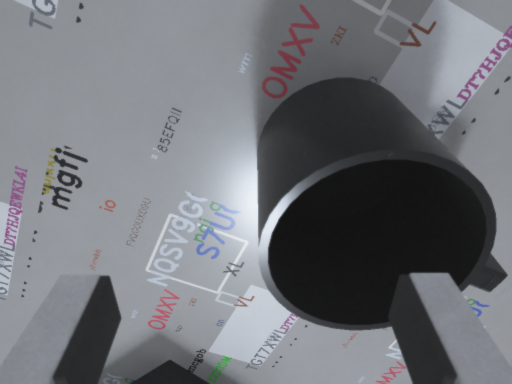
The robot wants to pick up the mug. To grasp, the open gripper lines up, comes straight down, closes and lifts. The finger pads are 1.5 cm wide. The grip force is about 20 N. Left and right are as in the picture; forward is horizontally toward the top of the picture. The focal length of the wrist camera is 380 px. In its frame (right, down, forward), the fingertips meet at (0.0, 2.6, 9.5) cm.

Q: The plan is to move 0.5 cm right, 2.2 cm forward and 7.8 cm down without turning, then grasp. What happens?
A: A finger hits the mug on the way in.
